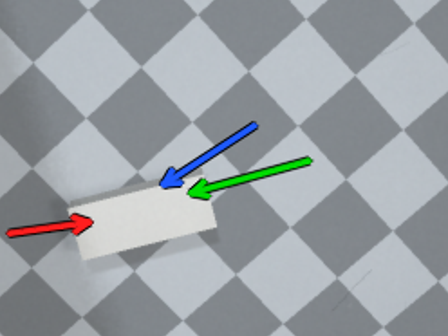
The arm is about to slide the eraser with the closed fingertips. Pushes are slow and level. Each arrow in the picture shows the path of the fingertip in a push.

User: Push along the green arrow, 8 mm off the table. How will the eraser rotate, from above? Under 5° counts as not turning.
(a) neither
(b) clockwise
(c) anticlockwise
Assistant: a
